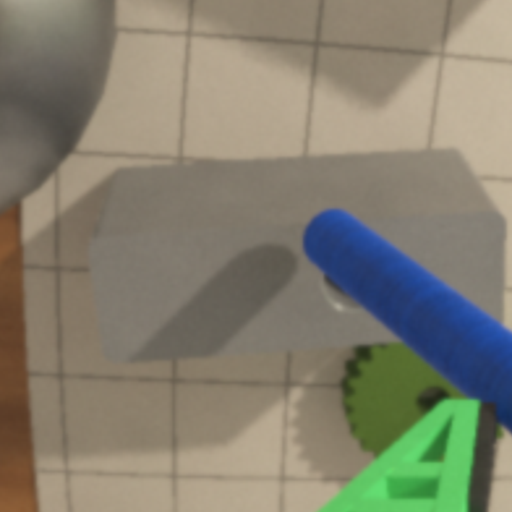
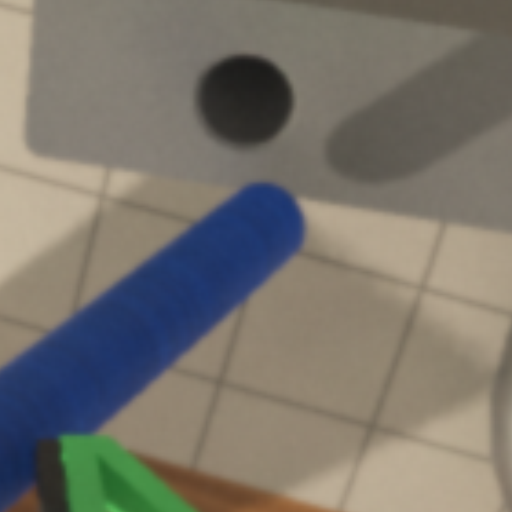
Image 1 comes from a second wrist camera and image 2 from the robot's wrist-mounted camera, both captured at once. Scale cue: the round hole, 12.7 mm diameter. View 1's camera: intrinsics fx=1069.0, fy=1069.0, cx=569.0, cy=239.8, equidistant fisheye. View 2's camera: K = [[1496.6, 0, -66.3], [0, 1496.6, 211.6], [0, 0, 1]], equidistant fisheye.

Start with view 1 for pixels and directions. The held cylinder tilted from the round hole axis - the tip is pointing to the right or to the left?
Left
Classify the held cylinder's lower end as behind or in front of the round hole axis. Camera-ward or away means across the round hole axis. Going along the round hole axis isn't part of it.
In front
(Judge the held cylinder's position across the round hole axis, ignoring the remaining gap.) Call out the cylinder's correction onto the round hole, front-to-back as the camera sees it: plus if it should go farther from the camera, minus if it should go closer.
+13.5 mm
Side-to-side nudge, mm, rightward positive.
2.8 mm
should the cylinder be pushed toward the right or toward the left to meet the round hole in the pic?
toward the right
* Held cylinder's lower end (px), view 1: (330, 238)
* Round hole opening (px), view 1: (356, 280)
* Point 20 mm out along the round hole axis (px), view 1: (369, 326)
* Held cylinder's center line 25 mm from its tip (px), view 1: (393, 288)
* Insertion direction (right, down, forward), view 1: [-0.29, -0.38, 0.88]
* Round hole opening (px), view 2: (246, 101)
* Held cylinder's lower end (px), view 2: (266, 222)
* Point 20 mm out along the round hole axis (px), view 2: (230, 154)
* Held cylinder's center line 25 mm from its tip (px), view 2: (179, 294)
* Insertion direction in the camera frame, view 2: [0.29, -0.38, 0.88]
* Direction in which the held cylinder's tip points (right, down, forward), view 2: [0.58, -0.32, 0.75]
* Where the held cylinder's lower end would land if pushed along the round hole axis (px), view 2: (272, 196)
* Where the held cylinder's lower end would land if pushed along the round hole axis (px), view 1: (326, 220)
